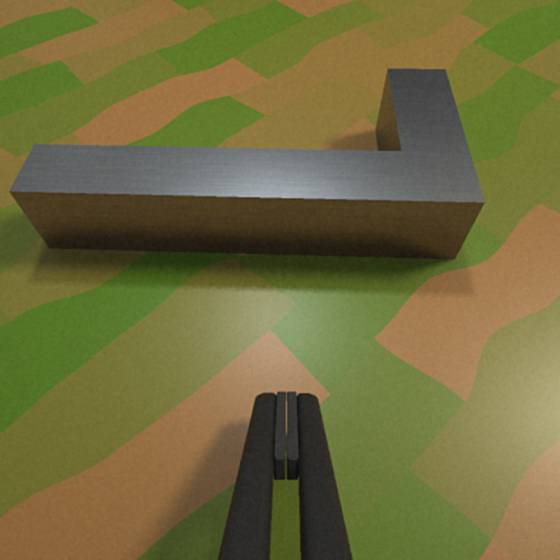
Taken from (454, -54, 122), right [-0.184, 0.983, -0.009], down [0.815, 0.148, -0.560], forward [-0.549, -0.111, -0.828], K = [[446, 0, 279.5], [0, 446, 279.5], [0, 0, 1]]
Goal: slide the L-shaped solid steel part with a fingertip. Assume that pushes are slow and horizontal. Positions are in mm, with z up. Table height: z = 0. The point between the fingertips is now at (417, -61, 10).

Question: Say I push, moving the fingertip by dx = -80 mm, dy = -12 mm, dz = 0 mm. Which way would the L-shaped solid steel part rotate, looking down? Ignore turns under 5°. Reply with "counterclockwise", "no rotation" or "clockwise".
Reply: no rotation

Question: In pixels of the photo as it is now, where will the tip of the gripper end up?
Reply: (293, 179)

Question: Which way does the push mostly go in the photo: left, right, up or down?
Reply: up

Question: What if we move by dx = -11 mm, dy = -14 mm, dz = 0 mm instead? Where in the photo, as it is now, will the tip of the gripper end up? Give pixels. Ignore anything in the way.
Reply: (245, 352)

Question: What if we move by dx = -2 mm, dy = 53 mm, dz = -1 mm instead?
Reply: (499, 432)
